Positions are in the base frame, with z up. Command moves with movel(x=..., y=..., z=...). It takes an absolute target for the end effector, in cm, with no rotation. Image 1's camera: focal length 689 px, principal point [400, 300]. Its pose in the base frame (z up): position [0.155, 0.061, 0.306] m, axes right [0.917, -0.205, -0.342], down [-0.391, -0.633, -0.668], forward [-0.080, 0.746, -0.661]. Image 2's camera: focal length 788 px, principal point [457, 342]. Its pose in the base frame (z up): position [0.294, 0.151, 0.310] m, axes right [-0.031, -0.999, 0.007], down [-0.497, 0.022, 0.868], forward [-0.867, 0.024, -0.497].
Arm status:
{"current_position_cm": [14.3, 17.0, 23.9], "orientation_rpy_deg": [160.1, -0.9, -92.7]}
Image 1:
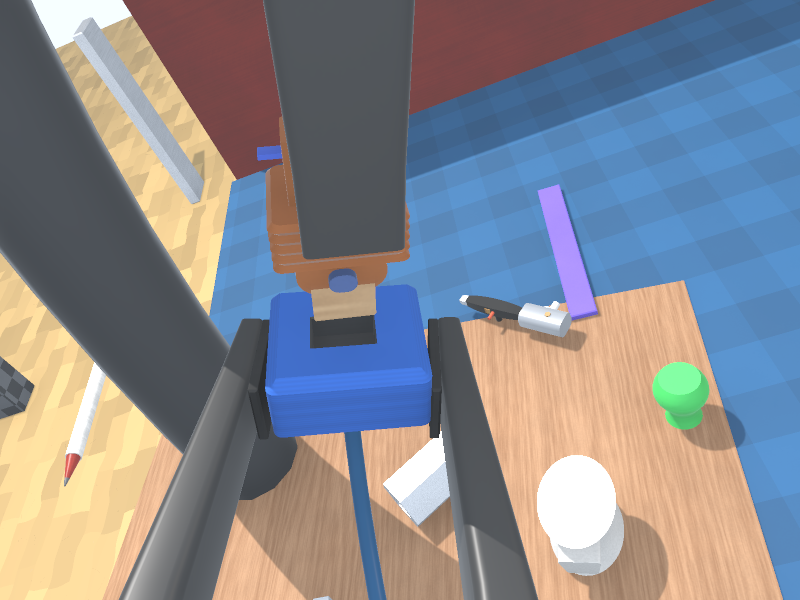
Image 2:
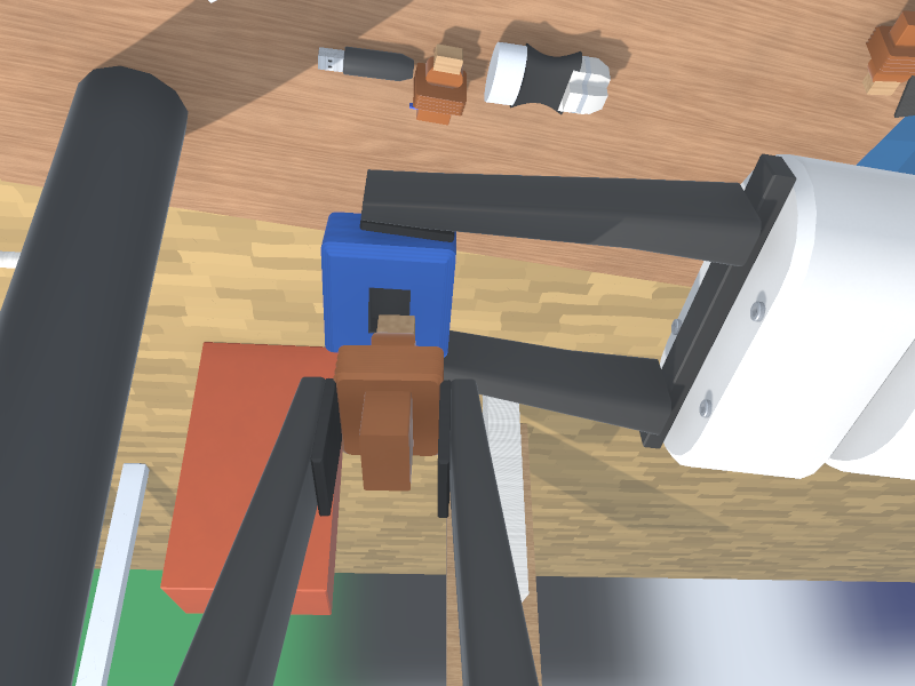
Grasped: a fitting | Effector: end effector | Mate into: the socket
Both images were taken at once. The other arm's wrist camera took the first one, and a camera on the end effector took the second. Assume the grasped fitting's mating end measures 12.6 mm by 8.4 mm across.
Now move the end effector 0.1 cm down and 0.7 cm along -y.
movel(x=14.3, y=16.3, z=23.8)

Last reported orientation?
[160.1, -0.9, -92.7]

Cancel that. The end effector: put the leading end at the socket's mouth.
movel(x=13.9, y=17.3, z=23.0)
